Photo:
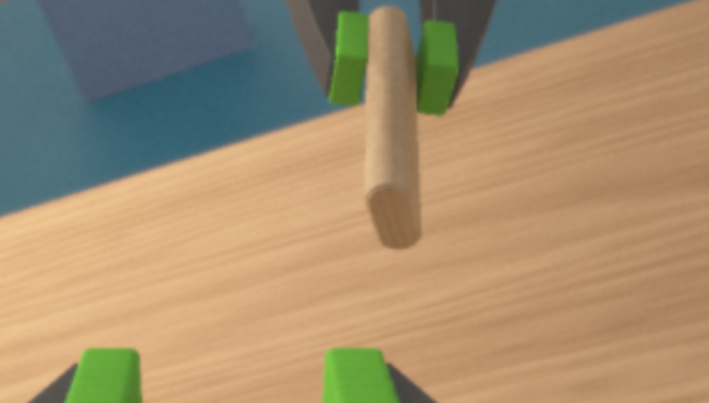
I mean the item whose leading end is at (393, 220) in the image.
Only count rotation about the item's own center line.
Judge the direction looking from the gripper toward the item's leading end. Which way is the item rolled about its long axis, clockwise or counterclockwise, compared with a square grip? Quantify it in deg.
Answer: 23° clockwise
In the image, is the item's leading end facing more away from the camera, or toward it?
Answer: Toward
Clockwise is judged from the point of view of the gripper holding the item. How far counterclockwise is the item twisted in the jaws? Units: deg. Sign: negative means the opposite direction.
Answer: -23
